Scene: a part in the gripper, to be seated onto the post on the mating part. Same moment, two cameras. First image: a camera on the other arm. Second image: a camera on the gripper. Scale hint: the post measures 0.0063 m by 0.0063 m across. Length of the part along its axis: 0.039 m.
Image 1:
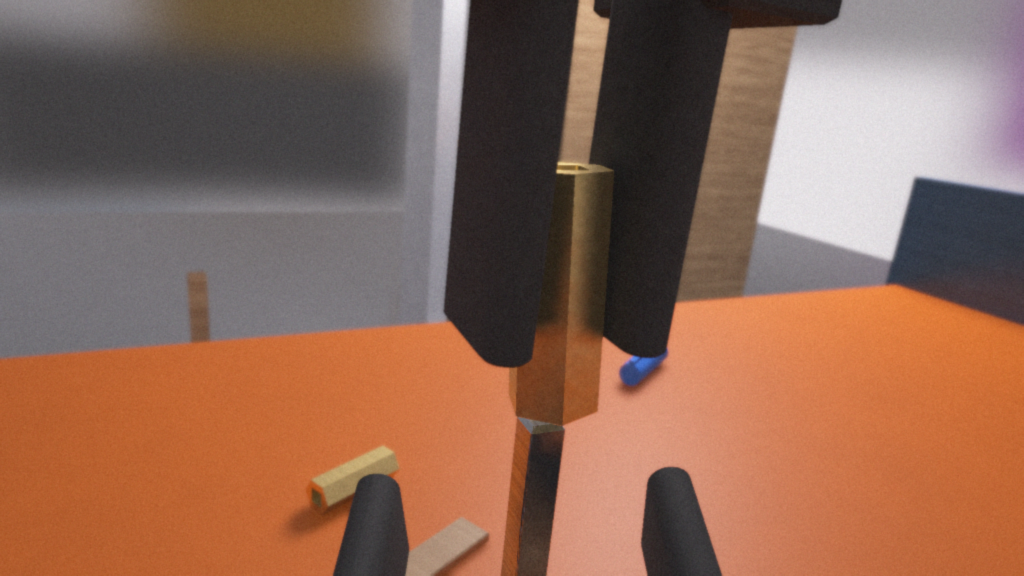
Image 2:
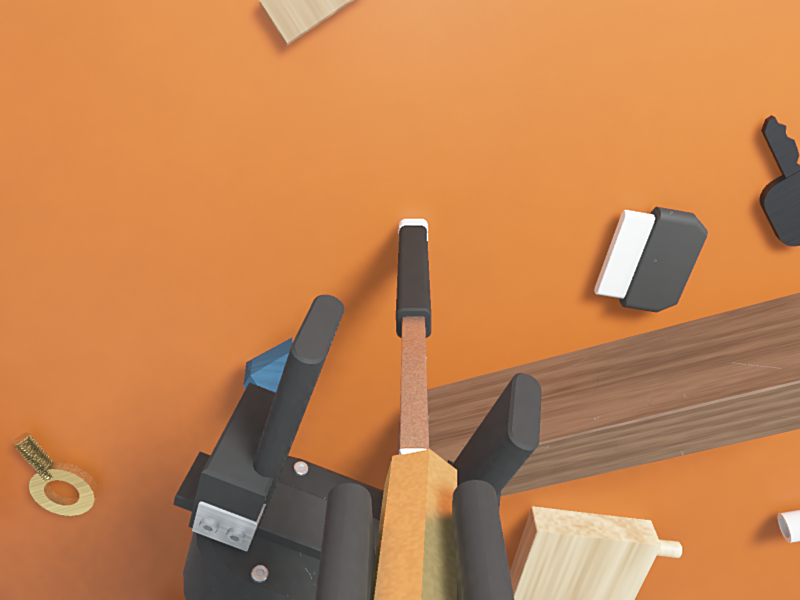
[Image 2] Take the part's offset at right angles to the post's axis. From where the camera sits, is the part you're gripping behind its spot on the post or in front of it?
Behind

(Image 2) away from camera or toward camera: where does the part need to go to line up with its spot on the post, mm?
toward camera, 0.8 mm

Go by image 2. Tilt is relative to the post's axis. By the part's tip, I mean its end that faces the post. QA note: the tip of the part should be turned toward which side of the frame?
Left

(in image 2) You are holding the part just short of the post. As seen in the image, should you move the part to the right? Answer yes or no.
No

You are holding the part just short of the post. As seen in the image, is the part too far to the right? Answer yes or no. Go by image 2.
Yes

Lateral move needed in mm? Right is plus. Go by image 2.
-1.2 mm

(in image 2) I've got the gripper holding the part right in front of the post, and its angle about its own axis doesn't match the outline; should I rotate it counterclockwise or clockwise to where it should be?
Rotate it 14° counterclockwise.

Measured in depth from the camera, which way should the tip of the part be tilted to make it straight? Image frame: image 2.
Toward the camera

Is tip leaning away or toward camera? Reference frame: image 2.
away
